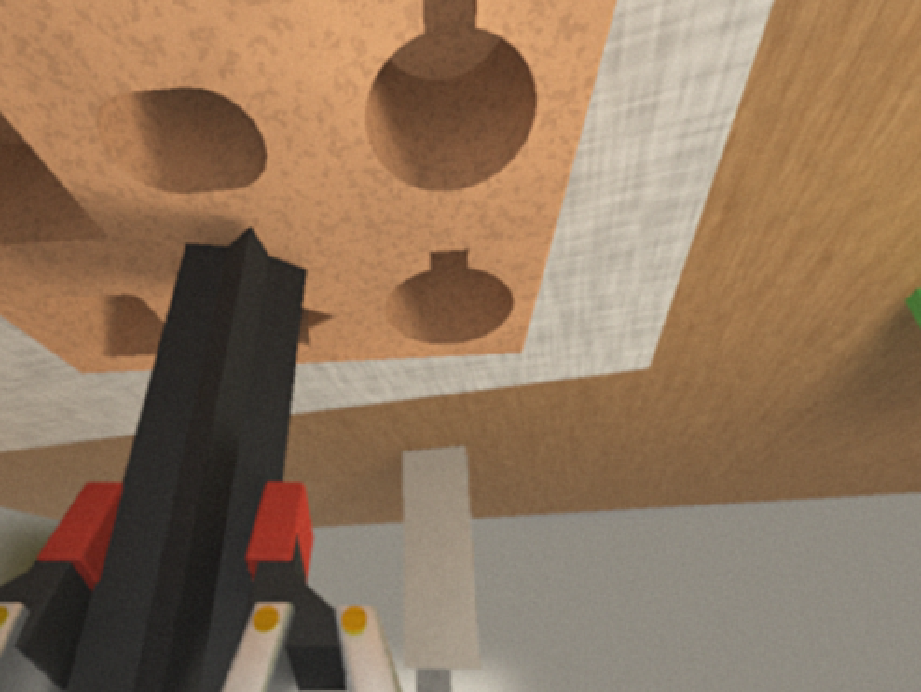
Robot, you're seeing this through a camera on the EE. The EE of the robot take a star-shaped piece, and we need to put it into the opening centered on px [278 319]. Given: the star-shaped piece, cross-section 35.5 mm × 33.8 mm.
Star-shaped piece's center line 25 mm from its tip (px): (235, 335)
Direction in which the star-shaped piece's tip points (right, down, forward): [0.01, -0.90, 0.45]
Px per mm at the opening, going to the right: 2.8
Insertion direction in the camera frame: [0.01, -0.90, 0.44]
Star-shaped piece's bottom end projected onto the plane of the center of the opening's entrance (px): (248, 263)
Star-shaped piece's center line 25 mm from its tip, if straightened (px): (235, 335)

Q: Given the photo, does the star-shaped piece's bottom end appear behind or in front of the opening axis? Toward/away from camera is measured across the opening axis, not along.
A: In front

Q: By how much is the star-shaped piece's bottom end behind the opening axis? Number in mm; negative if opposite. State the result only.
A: -27.8

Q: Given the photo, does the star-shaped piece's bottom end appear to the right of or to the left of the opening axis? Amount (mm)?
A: 12.4 mm left

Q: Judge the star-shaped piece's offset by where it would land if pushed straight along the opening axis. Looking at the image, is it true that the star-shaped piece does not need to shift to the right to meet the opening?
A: No

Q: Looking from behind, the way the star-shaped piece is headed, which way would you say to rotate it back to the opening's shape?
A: Counterclockwise.

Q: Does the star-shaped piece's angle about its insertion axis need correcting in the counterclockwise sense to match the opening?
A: Yes.

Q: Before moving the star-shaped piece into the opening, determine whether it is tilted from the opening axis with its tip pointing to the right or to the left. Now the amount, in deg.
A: 0°
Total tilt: 0°
